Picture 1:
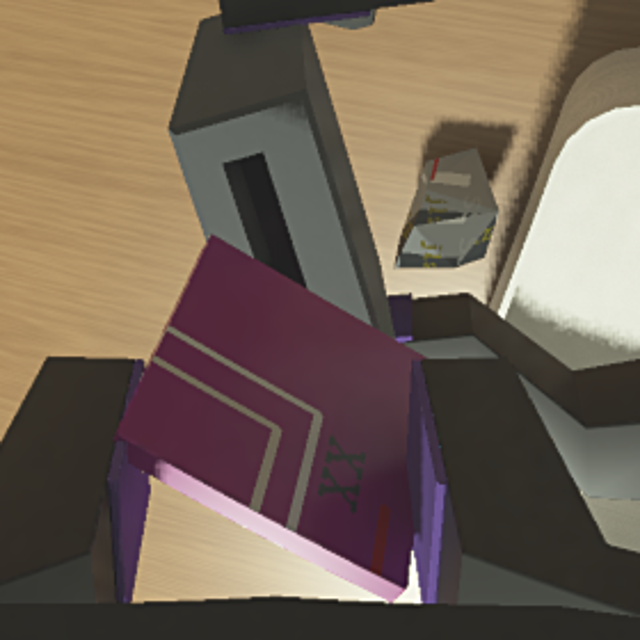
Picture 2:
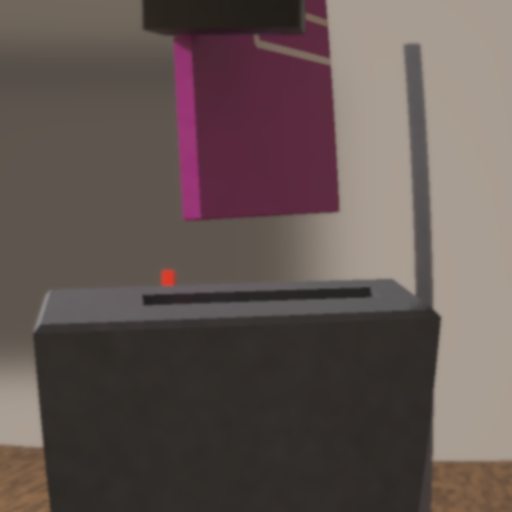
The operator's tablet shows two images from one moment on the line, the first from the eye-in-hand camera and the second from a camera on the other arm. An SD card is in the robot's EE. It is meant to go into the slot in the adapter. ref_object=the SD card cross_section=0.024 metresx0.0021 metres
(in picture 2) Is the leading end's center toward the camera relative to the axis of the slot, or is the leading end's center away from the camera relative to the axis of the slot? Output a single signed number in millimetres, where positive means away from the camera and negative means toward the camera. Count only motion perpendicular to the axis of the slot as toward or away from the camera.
-3.5
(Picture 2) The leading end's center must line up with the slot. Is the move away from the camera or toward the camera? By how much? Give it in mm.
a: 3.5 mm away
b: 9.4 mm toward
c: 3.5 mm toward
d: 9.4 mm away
a
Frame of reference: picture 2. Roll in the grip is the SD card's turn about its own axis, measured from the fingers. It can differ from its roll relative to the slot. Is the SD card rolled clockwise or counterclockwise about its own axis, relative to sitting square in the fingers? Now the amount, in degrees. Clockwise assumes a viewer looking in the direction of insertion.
clockwise, 30°
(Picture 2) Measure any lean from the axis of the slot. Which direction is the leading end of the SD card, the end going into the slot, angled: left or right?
right
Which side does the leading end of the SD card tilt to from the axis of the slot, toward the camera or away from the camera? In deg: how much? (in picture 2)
toward, 10°
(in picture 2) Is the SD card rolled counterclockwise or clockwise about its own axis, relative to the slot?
counterclockwise
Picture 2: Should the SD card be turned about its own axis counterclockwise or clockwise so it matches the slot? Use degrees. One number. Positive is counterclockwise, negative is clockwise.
-43
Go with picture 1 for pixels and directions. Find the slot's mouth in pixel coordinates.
(281, 275)
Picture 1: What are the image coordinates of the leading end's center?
(318, 305)
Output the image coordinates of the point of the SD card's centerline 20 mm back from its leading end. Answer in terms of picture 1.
(284, 429)
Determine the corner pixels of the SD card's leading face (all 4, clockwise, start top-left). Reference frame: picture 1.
(212, 232), (432, 359), (420, 374), (201, 249)
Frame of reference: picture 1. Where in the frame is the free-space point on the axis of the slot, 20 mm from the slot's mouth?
(281, 368)
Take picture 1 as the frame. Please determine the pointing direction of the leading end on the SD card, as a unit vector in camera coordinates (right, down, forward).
[0.18, -0.29, 0.94]
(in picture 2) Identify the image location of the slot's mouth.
(262, 295)
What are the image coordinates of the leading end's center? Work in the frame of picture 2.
(270, 216)
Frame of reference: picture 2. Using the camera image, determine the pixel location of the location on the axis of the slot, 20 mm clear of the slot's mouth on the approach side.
(265, 110)
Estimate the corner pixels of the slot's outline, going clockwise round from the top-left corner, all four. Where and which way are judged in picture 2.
(141, 294), (370, 287), (382, 297), (143, 305)
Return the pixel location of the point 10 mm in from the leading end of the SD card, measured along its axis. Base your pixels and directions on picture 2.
(265, 118)
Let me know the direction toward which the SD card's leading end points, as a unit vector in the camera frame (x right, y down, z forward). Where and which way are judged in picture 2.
[0.05, 0.99, 0.12]
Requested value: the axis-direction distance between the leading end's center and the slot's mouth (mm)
9.4 mm
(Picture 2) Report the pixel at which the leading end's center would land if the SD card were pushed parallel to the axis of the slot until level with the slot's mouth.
(269, 305)
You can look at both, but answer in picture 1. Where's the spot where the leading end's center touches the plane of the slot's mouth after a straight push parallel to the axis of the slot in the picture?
(315, 265)
